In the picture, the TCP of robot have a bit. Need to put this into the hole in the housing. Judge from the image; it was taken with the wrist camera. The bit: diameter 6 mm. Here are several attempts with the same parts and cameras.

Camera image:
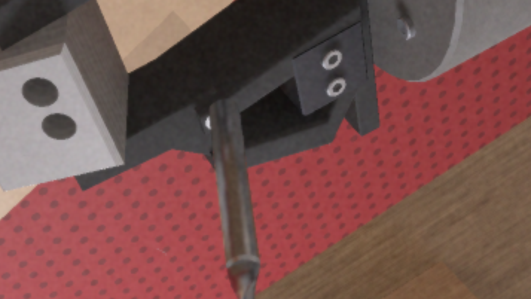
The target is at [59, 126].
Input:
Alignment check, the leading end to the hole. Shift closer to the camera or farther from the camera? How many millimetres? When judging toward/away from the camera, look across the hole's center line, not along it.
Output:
8 mm farther
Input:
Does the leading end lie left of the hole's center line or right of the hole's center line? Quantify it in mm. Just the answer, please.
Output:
33 mm right
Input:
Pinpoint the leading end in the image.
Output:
[223, 108]
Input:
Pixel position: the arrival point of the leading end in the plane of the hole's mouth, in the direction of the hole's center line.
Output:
[223, 102]

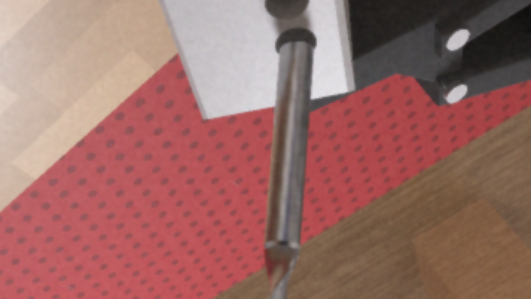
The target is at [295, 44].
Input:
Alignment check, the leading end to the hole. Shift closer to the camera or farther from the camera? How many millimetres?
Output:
0 mm
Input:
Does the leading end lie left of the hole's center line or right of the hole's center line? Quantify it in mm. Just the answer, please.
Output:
0 mm
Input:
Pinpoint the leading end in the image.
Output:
[297, 48]
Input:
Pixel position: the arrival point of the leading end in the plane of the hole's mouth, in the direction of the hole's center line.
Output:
[296, 41]

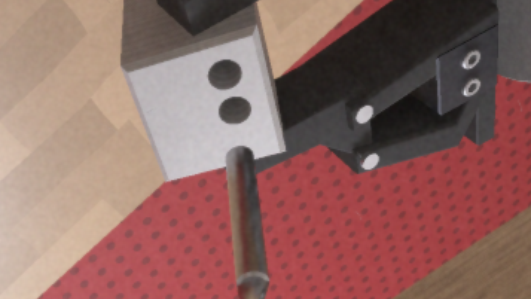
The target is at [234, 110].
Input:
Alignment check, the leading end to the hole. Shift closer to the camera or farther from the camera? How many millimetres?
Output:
0 mm
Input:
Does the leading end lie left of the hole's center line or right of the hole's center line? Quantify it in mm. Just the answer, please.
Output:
0 mm
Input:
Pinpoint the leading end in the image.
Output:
[239, 155]
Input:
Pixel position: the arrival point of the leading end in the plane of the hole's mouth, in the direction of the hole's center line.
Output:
[234, 110]

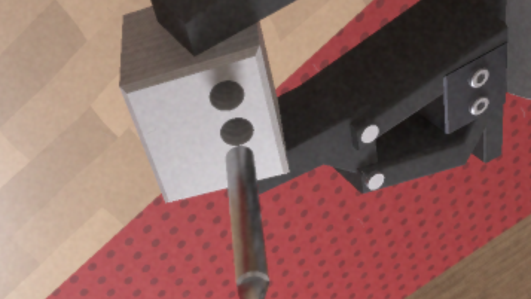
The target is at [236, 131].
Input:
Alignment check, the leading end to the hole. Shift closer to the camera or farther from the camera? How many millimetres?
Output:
0 mm
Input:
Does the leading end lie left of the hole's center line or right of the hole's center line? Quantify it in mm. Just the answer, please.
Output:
0 mm
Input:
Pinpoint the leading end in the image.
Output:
[239, 155]
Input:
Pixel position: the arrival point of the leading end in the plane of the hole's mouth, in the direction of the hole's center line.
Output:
[237, 131]

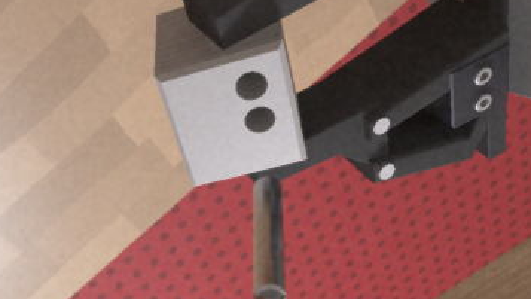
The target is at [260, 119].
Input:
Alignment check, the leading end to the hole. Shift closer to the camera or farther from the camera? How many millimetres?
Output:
0 mm
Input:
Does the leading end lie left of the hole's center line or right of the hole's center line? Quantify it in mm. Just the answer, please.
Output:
0 mm
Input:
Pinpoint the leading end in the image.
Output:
[267, 186]
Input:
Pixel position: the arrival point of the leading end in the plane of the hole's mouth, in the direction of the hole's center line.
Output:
[260, 119]

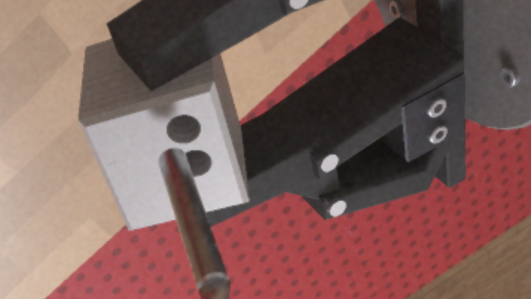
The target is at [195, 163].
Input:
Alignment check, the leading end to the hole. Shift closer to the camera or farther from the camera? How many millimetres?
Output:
7 mm farther
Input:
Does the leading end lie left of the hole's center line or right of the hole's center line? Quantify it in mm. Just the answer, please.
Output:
5 mm left
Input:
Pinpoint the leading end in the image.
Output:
[171, 157]
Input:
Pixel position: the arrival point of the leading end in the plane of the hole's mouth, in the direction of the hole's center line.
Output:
[171, 140]

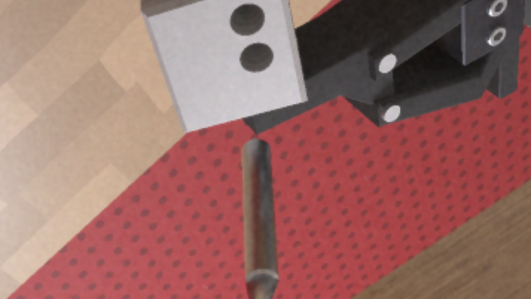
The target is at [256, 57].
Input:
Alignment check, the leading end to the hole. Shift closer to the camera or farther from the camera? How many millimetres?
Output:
6 mm closer
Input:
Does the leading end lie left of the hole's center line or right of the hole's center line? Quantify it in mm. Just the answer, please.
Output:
2 mm left
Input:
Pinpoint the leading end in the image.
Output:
[256, 148]
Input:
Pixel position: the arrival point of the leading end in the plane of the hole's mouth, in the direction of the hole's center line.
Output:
[249, 84]

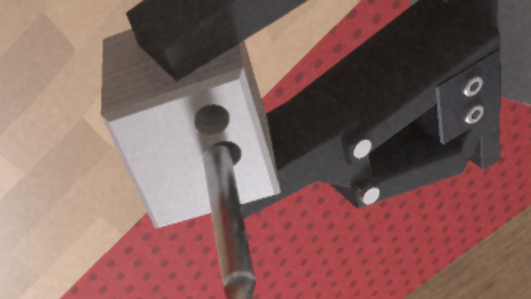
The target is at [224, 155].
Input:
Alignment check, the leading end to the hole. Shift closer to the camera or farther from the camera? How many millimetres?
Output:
0 mm
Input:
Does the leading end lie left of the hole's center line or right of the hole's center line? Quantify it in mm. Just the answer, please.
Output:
2 mm left
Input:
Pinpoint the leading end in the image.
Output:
[216, 155]
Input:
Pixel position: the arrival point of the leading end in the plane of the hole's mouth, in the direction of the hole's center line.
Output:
[216, 154]
